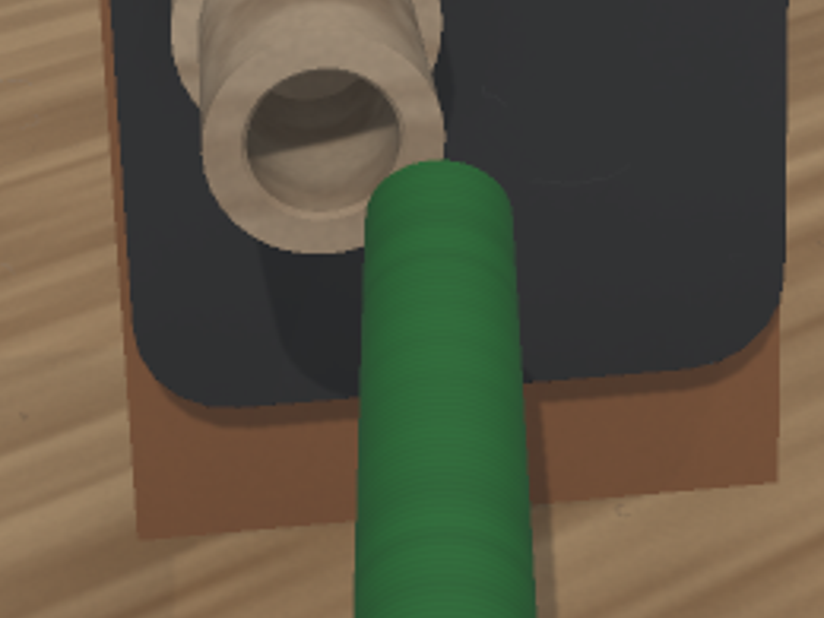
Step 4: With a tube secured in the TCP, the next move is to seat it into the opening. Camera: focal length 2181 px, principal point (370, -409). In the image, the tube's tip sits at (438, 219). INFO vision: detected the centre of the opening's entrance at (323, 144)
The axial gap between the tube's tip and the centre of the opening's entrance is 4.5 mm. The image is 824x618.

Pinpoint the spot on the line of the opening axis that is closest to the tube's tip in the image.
(328, 177)

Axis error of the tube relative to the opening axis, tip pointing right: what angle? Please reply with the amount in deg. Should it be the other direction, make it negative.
8

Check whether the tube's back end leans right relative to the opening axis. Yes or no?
No

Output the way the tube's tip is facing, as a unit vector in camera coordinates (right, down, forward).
[0.02, -0.41, 0.91]

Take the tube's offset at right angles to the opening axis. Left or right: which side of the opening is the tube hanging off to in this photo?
right

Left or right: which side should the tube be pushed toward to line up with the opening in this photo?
left

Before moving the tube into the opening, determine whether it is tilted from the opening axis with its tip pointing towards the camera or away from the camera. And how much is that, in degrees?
9 degrees towards

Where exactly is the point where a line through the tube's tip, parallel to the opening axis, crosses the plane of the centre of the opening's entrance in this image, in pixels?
(430, 185)

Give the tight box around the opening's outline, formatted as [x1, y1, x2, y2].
[246, 73, 400, 214]

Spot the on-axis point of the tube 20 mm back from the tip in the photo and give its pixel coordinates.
(442, 453)

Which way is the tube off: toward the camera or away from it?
Away from the camera, 4.6 mm.

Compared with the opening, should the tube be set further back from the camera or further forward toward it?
Further forward
